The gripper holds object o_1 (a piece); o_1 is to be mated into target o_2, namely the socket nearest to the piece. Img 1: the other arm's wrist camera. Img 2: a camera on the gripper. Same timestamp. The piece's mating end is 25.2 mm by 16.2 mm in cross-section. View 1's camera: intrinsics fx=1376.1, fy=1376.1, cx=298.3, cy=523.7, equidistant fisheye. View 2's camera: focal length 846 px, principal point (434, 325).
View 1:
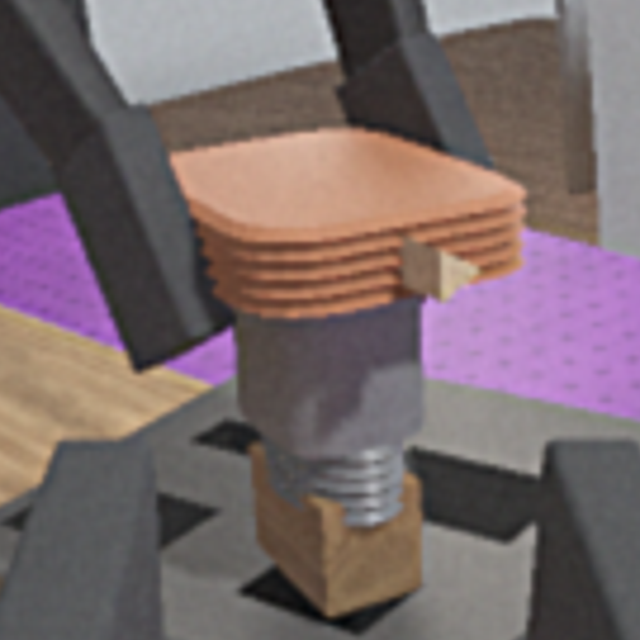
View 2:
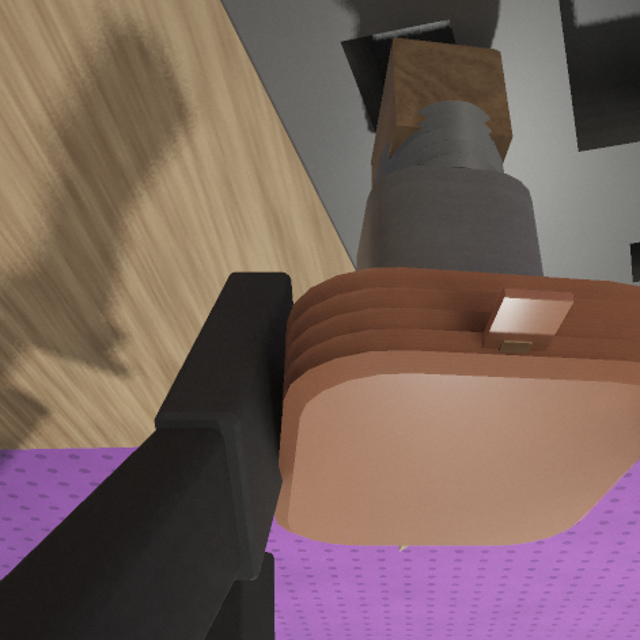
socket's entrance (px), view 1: (328, 588)
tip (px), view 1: (336, 569)
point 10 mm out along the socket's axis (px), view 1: (320, 533)
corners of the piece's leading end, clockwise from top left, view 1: (261, 550), (344, 526), (417, 589), (328, 617)
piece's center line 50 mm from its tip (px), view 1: (322, 266)
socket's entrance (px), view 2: (415, 97)
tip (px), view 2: (431, 103)
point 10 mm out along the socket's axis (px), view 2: (414, 140)
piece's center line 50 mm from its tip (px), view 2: (452, 376)
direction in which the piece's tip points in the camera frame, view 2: [-0.06, -0.84, 0.54]
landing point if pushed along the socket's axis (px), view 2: (431, 94)
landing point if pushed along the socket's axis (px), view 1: (338, 581)

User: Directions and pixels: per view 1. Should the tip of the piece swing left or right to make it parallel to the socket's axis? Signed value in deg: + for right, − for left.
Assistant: 4

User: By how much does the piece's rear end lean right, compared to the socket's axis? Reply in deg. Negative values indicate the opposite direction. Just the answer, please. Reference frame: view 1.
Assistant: 4

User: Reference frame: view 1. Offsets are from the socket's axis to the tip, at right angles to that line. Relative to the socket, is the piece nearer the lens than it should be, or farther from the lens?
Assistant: Farther

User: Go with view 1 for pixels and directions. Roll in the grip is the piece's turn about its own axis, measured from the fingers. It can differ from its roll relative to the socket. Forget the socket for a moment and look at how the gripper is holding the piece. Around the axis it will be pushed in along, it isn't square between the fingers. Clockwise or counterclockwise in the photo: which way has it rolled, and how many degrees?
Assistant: clockwise, 11 degrees

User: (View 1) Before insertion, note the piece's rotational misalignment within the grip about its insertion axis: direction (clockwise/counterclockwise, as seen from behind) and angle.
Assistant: Clockwise, 11°

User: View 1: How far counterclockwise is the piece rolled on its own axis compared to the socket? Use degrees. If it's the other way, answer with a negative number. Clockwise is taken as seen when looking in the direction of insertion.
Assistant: -24

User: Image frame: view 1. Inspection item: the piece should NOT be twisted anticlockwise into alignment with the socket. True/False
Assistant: False
